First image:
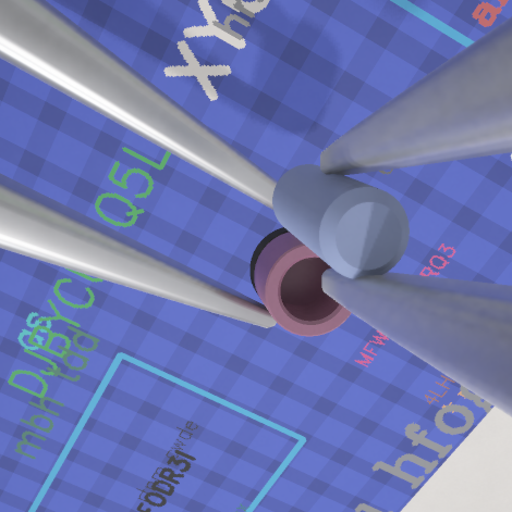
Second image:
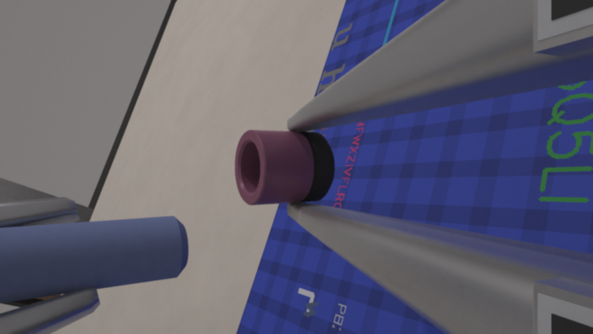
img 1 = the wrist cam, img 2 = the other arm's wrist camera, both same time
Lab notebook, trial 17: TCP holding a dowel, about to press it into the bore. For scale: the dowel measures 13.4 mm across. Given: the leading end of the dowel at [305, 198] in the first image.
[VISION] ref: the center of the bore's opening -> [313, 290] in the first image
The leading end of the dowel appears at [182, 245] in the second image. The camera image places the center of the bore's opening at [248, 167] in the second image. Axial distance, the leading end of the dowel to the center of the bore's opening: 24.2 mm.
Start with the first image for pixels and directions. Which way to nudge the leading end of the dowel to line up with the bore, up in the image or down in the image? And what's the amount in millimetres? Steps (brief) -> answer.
Tip at [305, 198], bore at [313, 290]
Gap along the axis ≈ 24.2 mm
Pushed straight in, it lands at [280, 184]
Its miss has a component of 107.6 px up in the image
Scale that way ≈ 4.45 px/mm
Offset = 107.6 / 4.45 = 24.2 mm
Answer: 24.2 mm down
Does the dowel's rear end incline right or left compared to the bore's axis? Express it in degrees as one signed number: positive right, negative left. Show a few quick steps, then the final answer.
Tip at [305, 198]
30 mm back along its center line: [350, 225]
If it were straight, that would be at [350, 225]
The difference has a component of 0.0 px right
At about 6.39 px/mm, that's 0.0 / 6.39 = 0.0 mm
Its rear end leans asin(0.0 / 30) = 0° that way
Answer: 0
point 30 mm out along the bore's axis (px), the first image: [350, 329]
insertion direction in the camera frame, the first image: [-0.26, -0.17, 0.95]
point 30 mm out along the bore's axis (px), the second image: [138, 169]
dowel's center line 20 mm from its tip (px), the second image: [80, 256]
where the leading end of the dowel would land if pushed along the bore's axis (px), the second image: [279, 235]
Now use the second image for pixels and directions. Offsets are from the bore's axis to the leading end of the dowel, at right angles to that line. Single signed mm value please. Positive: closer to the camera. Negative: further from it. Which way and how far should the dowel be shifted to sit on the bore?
-17.1
